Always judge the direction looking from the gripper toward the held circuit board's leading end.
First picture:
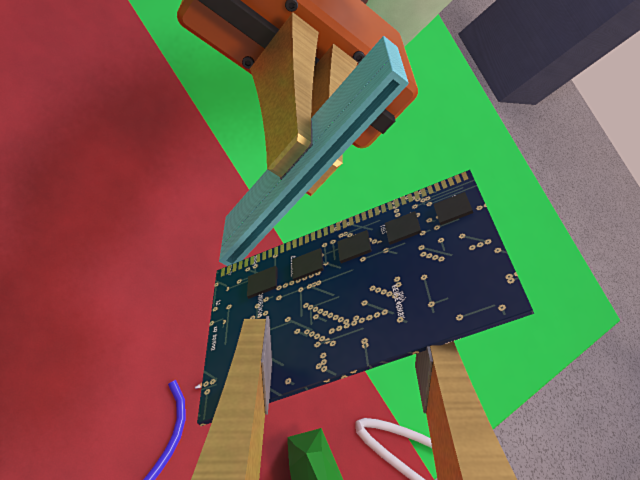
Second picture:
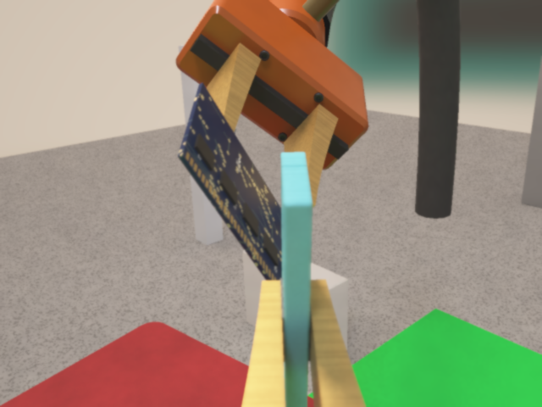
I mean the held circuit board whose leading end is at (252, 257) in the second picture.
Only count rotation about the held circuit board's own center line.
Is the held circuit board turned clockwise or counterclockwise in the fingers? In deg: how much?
25° counterclockwise
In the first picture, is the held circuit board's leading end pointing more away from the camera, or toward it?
away
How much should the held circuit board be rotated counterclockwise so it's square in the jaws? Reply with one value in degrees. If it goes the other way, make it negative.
-25
